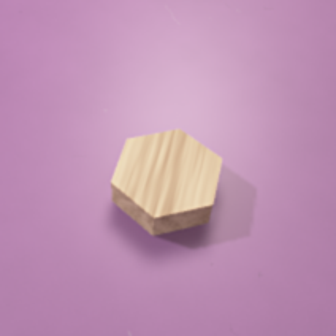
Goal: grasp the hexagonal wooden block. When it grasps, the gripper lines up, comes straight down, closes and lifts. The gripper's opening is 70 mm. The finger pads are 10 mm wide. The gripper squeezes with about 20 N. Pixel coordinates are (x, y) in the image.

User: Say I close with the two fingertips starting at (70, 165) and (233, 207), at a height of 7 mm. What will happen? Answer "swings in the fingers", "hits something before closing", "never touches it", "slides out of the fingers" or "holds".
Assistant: holds
